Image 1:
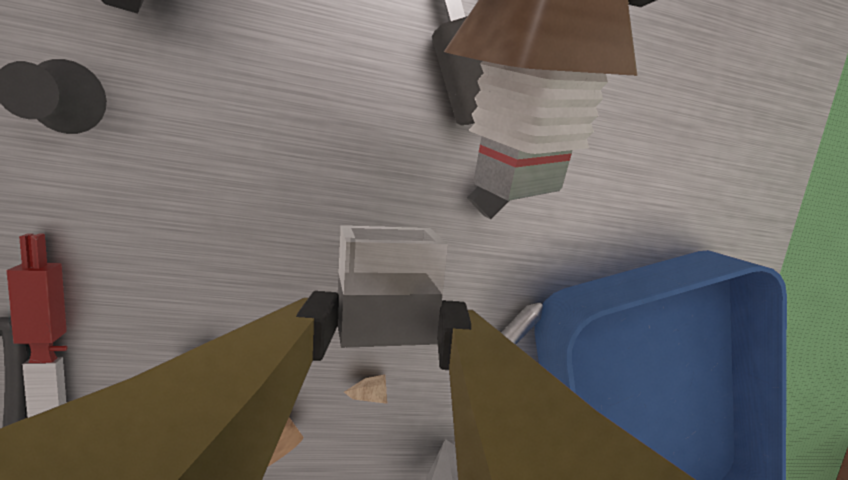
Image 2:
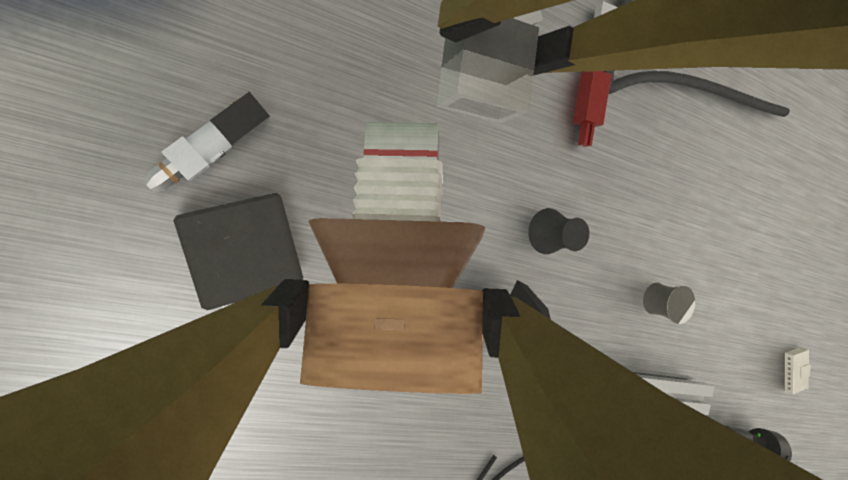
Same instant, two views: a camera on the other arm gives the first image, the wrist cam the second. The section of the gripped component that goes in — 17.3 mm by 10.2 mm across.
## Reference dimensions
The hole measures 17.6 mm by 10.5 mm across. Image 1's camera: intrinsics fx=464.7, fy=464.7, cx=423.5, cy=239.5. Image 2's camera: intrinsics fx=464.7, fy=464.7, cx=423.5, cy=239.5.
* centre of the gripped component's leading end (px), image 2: [404, 131]
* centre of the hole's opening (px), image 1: [392, 234]
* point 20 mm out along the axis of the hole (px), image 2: [472, 178]

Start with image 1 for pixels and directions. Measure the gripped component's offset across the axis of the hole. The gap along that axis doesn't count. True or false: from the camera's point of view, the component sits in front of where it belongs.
True

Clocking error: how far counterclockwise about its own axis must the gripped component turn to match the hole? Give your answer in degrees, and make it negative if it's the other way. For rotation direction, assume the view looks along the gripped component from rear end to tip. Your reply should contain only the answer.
-25
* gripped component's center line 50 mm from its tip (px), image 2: [392, 337]

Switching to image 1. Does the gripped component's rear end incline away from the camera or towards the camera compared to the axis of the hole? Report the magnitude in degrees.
towards, 11°

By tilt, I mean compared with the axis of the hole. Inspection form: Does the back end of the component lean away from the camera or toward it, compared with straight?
The back end leans 11° toward the camera.
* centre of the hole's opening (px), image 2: [481, 109]
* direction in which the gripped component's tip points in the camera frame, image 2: [0.04, -0.98, 0.20]

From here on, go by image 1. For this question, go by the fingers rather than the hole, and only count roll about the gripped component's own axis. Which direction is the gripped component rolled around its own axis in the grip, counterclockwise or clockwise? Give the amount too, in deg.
counterclockwise, 4°
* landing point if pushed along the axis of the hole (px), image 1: [509, 247]
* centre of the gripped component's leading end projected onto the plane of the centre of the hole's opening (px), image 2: [411, 78]
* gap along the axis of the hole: 13 mm
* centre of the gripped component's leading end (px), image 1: [517, 187]
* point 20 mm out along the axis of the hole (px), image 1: [398, 144]
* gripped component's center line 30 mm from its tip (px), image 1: [552, 36]

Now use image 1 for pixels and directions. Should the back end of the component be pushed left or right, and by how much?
Left, 3°

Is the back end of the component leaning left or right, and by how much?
Right, 3°
